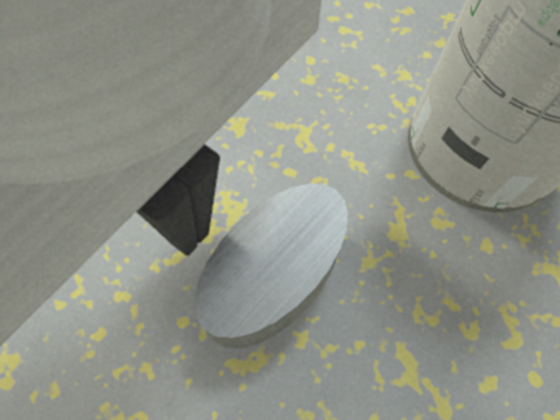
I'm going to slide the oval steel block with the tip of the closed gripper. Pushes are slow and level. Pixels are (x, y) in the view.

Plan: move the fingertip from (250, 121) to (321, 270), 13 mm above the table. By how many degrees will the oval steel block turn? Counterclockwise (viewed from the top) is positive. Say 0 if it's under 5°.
-48
